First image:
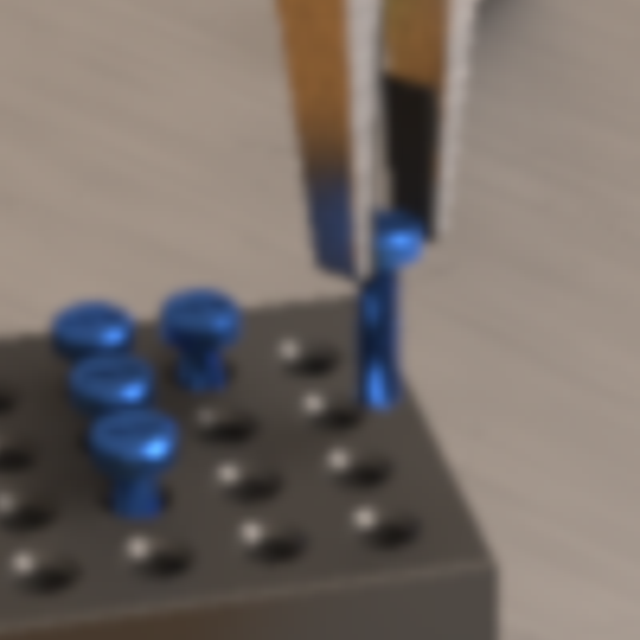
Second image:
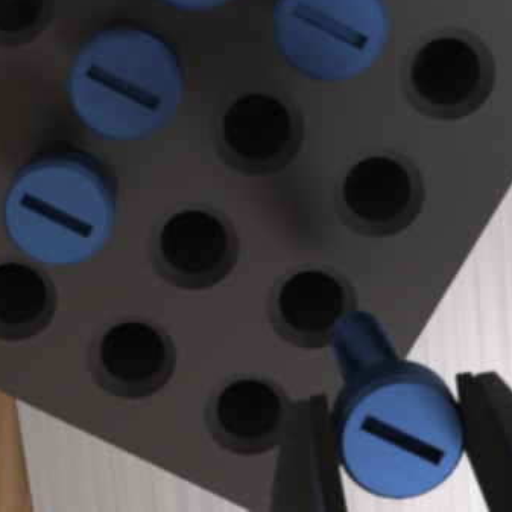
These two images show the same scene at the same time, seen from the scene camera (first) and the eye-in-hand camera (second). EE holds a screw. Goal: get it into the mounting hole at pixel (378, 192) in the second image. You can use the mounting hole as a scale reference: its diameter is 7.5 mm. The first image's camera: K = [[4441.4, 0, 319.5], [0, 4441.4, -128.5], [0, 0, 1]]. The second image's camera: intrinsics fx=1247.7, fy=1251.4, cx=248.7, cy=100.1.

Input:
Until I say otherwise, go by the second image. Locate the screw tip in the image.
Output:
[356, 335]

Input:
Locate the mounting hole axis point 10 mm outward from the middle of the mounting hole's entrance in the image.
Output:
[387, 223]

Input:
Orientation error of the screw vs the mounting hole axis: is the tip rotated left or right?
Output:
left

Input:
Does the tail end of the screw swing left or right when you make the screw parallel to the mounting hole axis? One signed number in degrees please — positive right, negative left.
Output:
-5

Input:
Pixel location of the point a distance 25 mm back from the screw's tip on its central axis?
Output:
[402, 439]

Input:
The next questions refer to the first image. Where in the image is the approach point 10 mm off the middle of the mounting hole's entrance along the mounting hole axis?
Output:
[330, 349]

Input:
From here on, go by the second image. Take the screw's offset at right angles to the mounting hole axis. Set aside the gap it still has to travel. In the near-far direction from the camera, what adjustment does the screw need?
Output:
Move it nearer the camera.

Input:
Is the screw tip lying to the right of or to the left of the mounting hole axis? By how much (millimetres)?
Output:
left, 6 mm

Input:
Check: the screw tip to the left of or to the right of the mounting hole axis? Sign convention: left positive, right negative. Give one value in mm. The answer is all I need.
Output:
6

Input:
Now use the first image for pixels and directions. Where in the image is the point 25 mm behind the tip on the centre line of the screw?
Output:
[379, 225]

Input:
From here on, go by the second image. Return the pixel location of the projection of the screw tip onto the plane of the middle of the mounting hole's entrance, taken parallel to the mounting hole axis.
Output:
[349, 302]

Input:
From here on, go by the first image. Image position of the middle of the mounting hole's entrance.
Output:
[331, 413]

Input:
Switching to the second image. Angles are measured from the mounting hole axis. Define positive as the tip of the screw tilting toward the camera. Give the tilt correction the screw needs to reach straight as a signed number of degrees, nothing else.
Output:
3

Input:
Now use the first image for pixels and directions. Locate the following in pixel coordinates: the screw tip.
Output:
[377, 398]

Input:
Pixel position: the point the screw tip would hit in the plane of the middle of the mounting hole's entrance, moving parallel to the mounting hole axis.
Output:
[377, 456]
